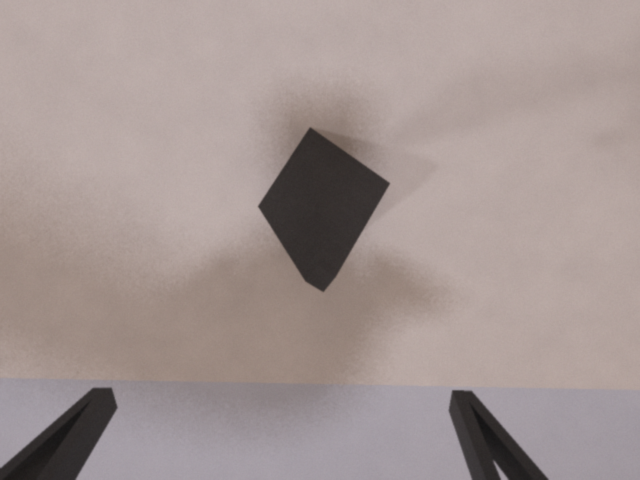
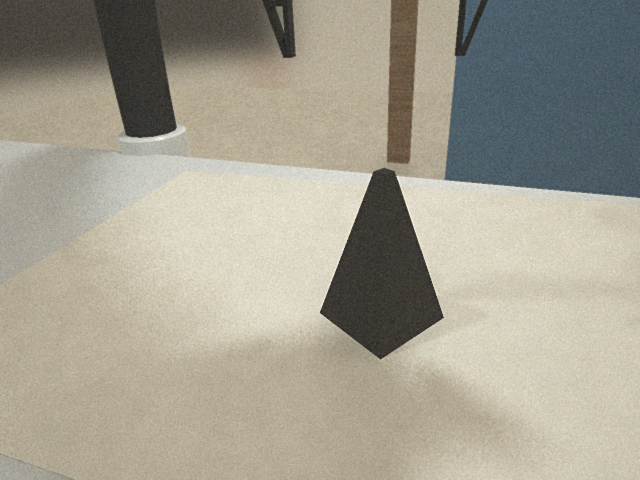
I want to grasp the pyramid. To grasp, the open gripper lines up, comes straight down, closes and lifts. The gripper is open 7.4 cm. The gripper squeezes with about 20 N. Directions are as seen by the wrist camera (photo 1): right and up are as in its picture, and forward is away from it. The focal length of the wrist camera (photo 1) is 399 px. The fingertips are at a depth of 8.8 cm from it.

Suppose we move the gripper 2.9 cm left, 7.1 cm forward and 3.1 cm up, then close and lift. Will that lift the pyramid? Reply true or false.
false

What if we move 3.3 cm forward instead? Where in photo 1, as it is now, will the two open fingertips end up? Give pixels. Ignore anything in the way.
[170, 354] and [414, 356]

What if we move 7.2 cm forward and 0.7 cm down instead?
[206, 344] and [391, 345]
